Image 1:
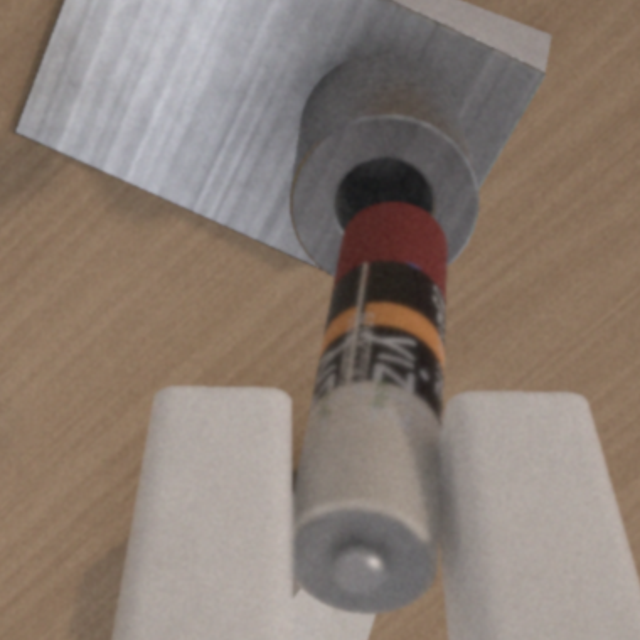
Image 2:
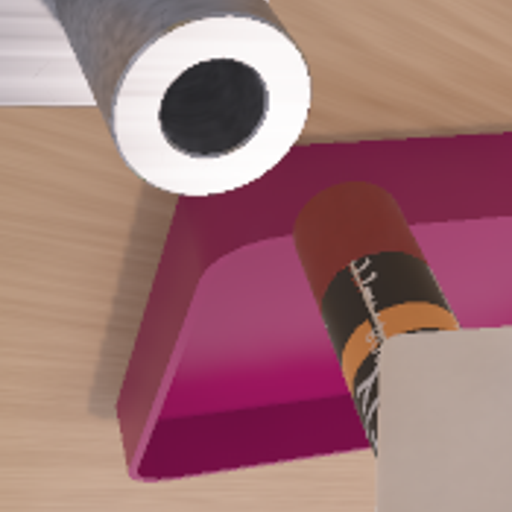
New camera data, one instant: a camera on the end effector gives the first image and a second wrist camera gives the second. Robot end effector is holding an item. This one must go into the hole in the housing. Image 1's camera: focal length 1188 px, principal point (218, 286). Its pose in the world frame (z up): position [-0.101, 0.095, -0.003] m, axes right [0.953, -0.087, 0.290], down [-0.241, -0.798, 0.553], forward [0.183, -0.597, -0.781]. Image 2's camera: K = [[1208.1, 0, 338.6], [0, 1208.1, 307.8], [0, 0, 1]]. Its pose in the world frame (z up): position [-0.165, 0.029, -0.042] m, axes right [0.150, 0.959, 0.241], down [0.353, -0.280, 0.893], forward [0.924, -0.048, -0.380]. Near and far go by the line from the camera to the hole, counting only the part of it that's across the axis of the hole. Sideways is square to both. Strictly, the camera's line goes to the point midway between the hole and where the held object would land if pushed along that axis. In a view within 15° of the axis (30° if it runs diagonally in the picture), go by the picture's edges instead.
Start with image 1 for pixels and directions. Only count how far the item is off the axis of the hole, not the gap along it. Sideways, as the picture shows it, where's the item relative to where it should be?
Too far right
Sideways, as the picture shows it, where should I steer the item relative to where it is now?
Further left
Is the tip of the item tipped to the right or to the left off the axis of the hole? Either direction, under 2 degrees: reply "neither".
right
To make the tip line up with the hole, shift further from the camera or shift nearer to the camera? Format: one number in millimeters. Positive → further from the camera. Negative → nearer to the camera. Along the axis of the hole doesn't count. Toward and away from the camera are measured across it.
5
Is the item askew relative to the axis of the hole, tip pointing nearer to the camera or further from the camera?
nearer
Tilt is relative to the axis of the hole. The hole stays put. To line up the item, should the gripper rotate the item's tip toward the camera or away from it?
Rotate the tip 6.0° away from the camera.
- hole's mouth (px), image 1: (383, 206)
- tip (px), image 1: (394, 247)
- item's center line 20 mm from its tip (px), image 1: (381, 362)
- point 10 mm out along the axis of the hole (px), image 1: (385, 238)
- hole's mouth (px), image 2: (214, 109)
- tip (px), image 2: (346, 226)
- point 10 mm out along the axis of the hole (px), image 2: (243, 159)
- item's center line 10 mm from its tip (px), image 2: (374, 289)
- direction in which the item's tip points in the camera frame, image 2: [-0.25, -0.61, 0.76]
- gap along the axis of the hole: 25 mm
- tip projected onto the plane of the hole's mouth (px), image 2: (261, 94)
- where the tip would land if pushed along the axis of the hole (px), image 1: (387, 164)
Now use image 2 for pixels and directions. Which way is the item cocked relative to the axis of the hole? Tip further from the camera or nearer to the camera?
further
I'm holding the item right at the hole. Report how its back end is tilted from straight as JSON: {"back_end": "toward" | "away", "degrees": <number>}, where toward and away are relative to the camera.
{"back_end": "toward", "degrees": 5.7}
